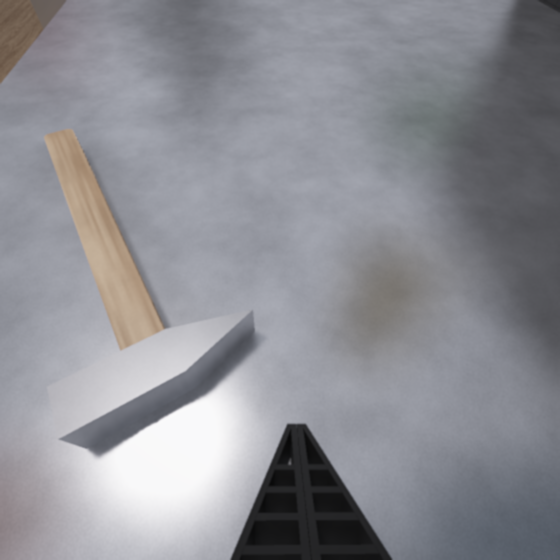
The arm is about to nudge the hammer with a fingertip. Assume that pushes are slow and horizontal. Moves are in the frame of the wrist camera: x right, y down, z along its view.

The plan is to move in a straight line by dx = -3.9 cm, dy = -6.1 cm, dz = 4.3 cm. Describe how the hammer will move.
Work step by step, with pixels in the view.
The push goes from (296, 438) to (222, 293).
In the view, it goes mostly up.
The center of mass is at (141, 348).
The push's line passes right of the center of mass.
Pushing up, right of the center of mass, turns it counterclockwise.
Answer: It slides, and turns counterclockwise by about 25° (seen from above).
